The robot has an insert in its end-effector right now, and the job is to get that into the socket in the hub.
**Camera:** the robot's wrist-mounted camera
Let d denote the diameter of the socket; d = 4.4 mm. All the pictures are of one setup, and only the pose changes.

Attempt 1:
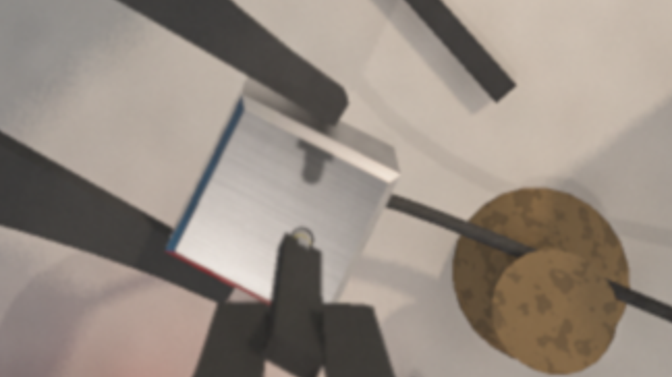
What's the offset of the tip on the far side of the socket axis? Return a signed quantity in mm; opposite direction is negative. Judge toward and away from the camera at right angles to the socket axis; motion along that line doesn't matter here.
-4.8
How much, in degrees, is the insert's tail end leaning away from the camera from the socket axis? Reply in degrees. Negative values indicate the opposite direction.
-10
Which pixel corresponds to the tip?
[300, 239]
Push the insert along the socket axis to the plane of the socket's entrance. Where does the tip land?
[301, 213]
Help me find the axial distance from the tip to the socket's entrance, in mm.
10.5 mm

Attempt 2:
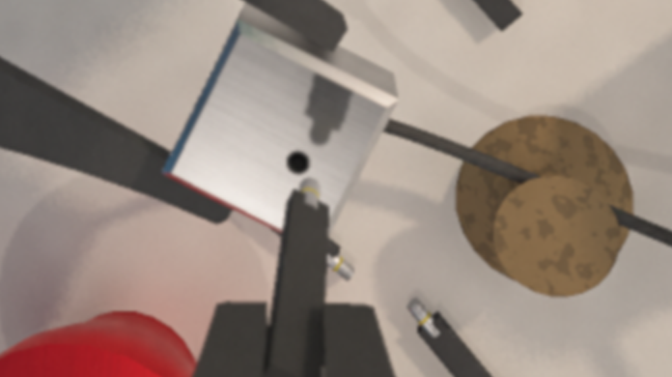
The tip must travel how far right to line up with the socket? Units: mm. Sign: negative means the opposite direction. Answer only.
-2.5
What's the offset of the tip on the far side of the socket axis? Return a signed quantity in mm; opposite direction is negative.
0.3
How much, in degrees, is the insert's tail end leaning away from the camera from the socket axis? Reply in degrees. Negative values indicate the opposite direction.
1
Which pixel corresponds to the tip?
[309, 187]
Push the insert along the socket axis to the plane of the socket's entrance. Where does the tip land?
[311, 165]
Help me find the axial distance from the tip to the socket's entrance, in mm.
8.4 mm

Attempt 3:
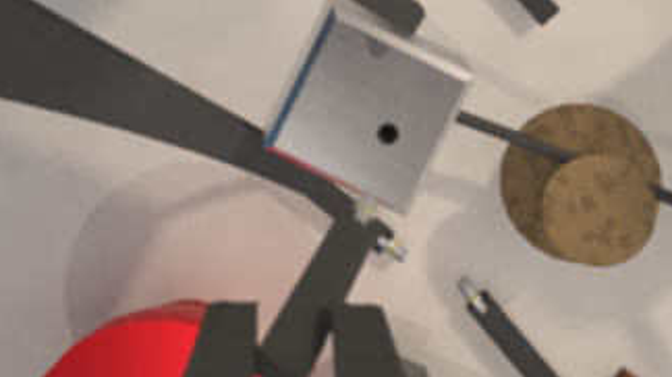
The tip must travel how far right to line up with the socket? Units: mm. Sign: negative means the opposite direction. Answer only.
6.7
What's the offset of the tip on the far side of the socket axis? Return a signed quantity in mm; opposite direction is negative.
0.5
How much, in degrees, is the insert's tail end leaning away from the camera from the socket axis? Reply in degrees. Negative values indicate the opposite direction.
-4
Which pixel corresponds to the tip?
[367, 206]
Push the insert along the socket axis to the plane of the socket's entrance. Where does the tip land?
[356, 143]
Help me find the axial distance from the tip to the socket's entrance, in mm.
28.6 mm

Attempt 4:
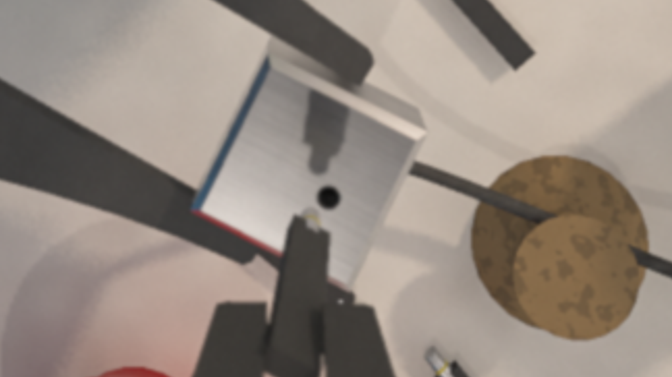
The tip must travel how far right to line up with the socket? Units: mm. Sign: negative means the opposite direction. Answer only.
3.3
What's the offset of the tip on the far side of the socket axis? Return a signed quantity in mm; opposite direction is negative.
-0.1
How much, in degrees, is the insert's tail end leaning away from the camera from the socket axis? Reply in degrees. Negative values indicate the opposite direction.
-4
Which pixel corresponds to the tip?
[310, 218]
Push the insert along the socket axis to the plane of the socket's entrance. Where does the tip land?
[310, 197]
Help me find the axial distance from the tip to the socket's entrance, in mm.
8.8 mm

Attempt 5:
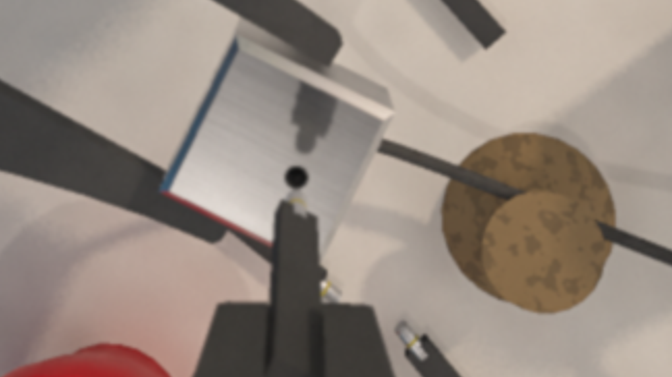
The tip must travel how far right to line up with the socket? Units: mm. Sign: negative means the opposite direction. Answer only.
0.0
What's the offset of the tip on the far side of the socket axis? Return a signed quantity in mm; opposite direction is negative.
0.0
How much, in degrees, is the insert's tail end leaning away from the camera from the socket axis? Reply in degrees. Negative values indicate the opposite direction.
0
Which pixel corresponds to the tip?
[296, 199]
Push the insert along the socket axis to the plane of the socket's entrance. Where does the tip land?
[296, 177]
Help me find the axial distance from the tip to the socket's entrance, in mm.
9.3 mm

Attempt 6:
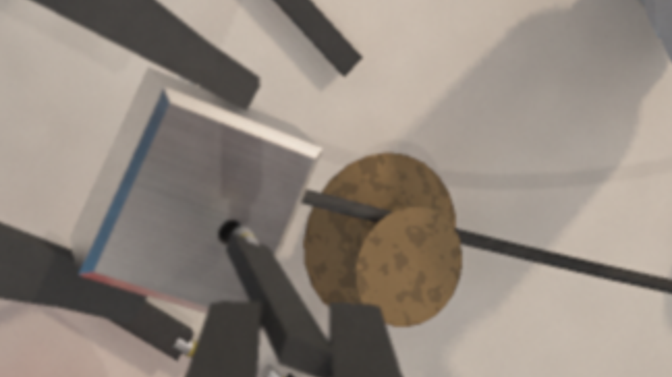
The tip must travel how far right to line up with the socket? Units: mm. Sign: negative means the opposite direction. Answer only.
-1.3
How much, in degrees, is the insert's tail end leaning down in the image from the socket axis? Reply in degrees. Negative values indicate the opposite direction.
-8
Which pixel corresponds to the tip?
[241, 238]
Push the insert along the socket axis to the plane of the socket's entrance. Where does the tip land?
[236, 231]
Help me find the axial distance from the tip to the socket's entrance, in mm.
2.9 mm

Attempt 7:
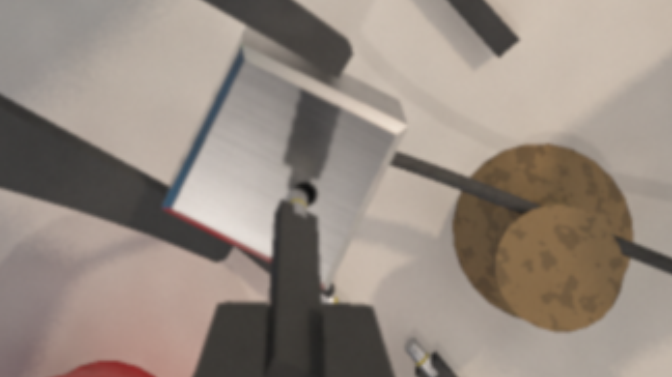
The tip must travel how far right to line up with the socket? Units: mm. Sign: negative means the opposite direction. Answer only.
1.6
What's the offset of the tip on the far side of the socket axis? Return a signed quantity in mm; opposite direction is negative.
0.0
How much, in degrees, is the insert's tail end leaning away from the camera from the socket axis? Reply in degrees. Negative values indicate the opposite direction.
0
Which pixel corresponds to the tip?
[296, 199]
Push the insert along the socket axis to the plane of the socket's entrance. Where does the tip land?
[296, 194]
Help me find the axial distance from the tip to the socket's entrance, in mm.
2.2 mm

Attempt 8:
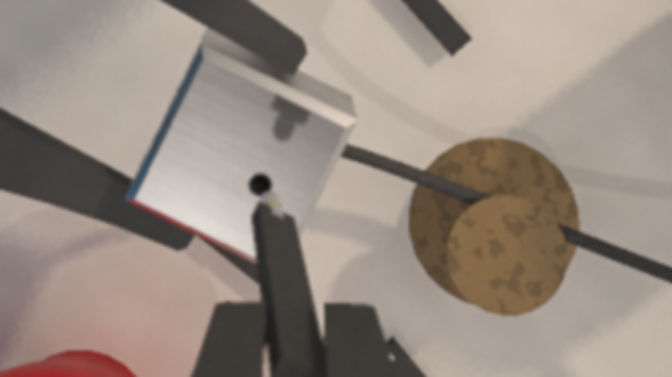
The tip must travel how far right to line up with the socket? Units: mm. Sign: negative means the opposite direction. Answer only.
-1.9
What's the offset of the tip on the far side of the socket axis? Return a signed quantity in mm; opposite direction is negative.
-2.2
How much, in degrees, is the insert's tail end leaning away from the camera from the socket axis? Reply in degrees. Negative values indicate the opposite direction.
-1
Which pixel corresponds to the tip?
[270, 202]
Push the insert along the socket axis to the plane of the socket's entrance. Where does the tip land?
[271, 173]
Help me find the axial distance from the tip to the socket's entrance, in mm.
11.9 mm
